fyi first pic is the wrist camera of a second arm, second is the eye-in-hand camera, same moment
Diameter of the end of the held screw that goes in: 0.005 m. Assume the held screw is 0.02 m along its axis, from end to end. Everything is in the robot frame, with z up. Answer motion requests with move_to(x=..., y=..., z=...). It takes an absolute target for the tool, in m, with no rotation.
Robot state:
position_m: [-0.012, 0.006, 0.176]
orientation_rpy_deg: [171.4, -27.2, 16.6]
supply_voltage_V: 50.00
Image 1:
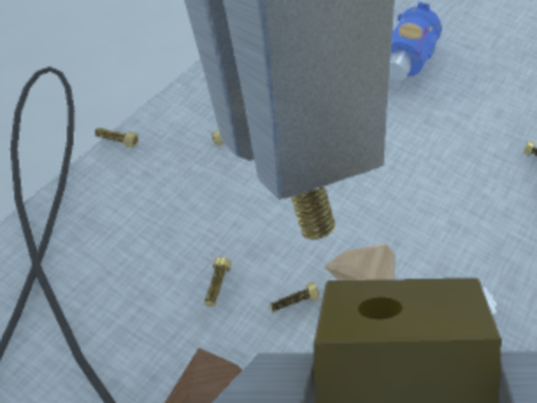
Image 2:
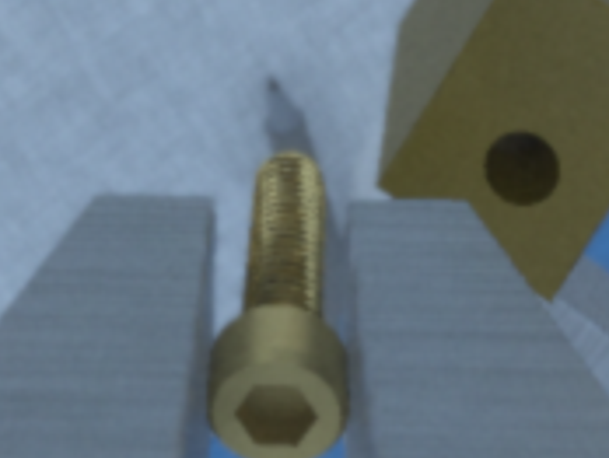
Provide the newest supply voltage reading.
50.00 V
